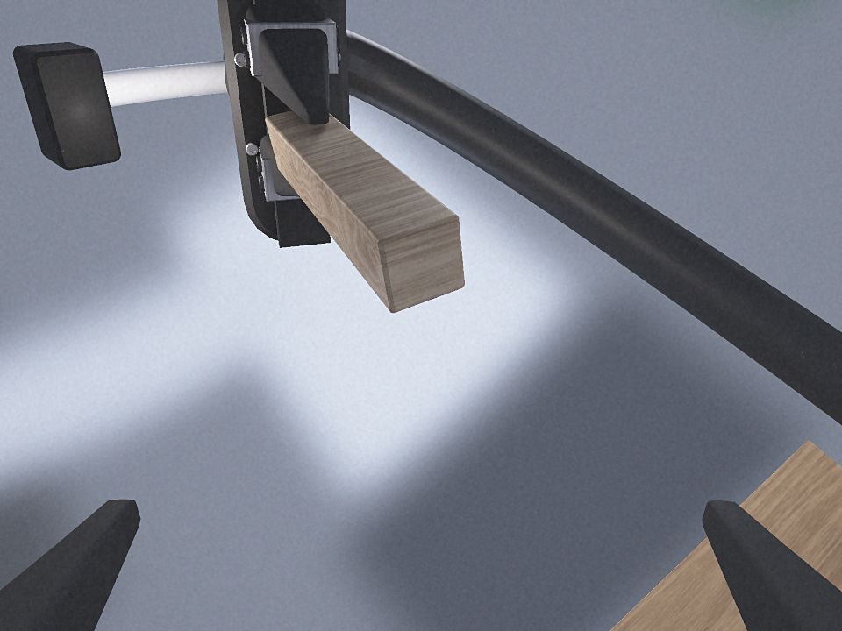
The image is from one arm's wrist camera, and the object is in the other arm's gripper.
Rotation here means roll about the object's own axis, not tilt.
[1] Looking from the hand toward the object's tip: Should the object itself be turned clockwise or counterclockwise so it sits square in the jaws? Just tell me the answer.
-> counterclockwise
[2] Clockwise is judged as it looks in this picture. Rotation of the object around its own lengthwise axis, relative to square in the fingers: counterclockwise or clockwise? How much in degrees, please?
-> counterclockwise, 9 deg
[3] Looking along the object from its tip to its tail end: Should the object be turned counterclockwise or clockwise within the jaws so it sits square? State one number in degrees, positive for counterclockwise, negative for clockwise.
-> -9
